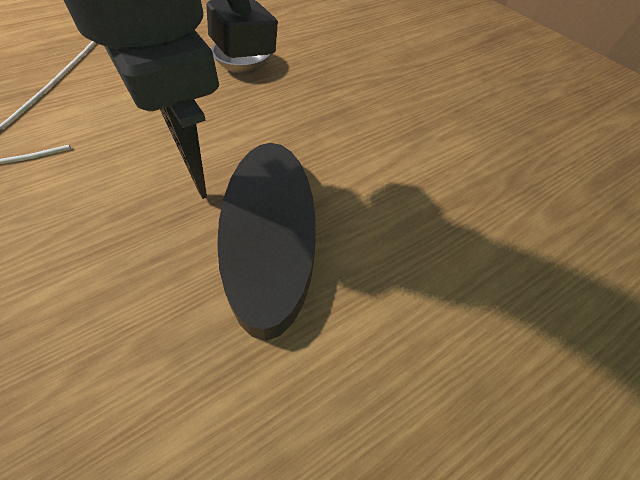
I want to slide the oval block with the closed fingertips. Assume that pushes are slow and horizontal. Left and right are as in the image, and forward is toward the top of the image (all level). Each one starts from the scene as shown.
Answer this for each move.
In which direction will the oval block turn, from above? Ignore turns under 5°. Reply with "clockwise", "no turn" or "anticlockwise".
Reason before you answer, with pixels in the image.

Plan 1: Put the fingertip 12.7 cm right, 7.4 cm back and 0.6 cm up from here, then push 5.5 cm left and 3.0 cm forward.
Center of mass: (268, 227)
Path: (332, 256) to (271, 227)
Looking along the push, its line passes 0.1 cm right of the center of mass.
That leaves almost no lever to turn it.
Answer: no turn

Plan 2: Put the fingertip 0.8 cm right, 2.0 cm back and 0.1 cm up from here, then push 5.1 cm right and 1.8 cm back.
Center of mass: (268, 227)
Path: (206, 209) to (258, 225)
Looking along the push, its line passes 0.1 cm left of the center of mass.
That leaves almost no lever to turn it.
Answer: no turn
